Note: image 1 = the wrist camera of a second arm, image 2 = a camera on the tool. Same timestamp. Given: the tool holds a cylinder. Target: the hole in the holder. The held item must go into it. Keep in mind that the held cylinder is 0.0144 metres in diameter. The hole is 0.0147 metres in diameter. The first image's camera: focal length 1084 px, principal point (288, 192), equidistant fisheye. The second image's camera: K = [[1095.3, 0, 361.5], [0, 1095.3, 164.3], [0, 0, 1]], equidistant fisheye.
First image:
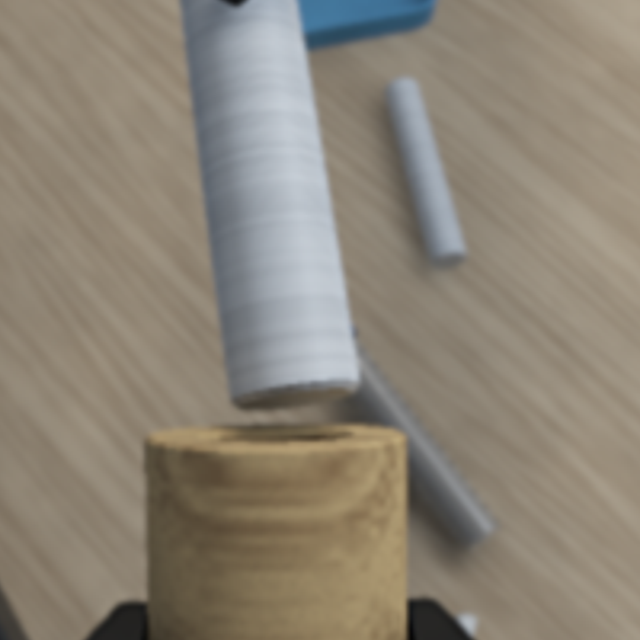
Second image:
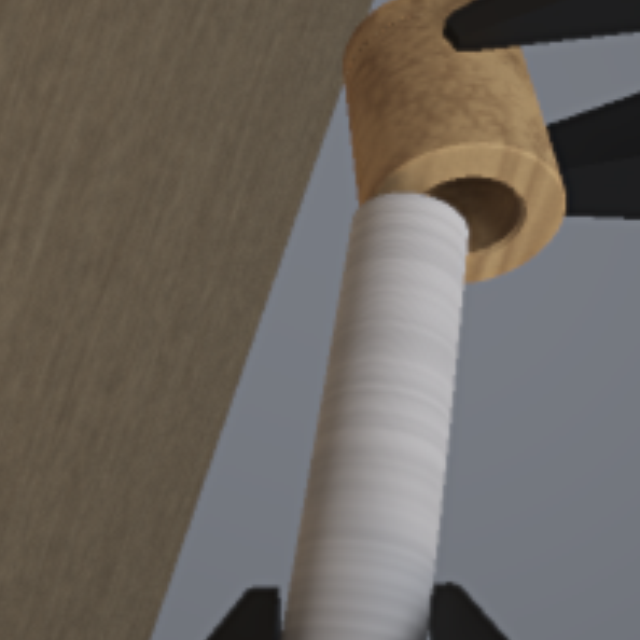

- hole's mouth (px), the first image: (275, 434)
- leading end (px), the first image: (295, 400)
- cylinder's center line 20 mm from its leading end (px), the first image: (270, 227)
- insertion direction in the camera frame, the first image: [0.01, 0.99, -0.13]
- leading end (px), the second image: (410, 224)
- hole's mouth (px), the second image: (465, 220)
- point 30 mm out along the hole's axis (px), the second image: (504, 418)
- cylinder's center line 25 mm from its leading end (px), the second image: (386, 405)
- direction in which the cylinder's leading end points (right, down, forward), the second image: [0.13, -0.77, 0.63]
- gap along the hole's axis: 3.1 mm
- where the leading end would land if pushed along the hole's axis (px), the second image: (407, 206)
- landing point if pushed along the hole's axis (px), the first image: (296, 427)
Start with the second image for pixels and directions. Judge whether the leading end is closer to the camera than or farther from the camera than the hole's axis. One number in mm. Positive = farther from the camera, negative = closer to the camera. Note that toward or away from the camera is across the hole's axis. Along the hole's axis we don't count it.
-4.6
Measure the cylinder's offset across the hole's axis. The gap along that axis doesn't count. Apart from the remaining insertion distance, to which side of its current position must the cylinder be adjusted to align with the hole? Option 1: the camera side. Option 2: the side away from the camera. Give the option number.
2
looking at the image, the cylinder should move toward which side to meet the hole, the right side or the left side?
the right side
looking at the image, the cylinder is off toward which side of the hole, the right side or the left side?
the left side
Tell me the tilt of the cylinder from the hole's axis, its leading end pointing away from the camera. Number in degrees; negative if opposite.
-4
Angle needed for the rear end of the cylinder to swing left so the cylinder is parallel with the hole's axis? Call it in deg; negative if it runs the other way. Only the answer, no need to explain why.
-13
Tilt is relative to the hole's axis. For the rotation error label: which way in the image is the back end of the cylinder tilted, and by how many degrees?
Left, 13°
